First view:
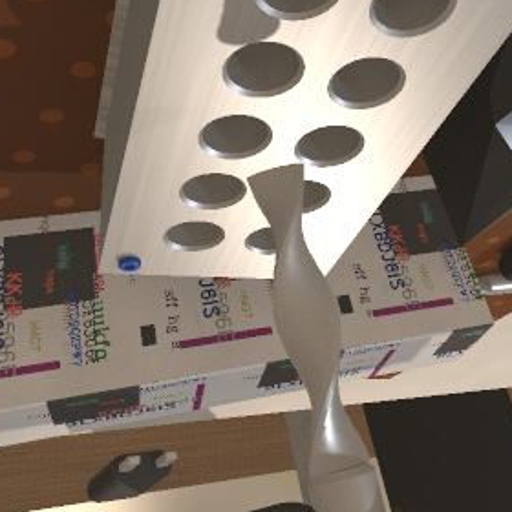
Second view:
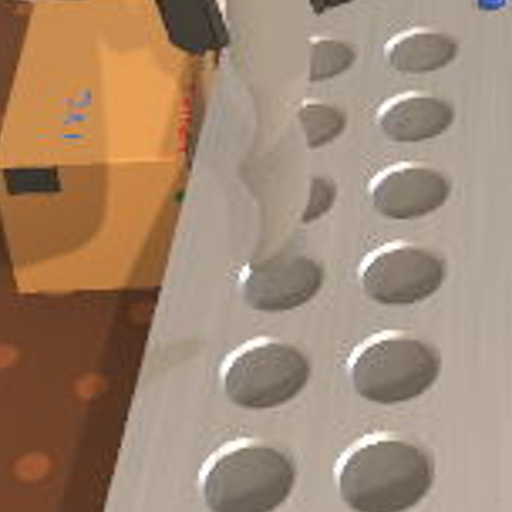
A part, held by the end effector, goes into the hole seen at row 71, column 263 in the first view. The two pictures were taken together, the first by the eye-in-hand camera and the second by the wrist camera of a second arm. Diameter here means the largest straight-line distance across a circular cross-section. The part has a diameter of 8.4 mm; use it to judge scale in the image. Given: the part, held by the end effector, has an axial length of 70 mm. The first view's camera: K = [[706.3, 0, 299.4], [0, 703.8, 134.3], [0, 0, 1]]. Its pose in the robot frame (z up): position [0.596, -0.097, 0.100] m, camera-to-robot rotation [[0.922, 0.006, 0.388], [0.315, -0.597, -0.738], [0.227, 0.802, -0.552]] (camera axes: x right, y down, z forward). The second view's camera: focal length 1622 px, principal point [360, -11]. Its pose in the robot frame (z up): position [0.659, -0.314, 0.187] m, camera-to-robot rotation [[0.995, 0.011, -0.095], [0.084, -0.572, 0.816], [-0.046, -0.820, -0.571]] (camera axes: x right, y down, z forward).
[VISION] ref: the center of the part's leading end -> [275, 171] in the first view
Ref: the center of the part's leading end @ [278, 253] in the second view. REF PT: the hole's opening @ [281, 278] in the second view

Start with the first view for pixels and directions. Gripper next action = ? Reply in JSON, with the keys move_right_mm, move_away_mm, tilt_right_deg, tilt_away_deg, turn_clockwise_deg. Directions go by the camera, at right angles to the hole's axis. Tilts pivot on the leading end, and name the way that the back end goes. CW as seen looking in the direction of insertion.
{"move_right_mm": 0.1, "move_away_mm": -8.0, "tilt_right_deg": -5, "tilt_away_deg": -18, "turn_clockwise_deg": 0}
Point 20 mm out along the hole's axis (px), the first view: [278, 192]
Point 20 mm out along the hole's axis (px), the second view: [251, 161]
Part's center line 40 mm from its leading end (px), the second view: [269, 49]
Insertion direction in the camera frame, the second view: [0.16, 0.82, 0.56]
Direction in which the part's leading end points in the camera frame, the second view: [-0.02, 0.65, 0.76]
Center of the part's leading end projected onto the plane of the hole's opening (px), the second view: [295, 320]
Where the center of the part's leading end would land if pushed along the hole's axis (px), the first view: [267, 107]
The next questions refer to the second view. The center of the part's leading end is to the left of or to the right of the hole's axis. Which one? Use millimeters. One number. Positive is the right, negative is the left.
0.4
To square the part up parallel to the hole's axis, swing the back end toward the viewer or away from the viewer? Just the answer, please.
Away
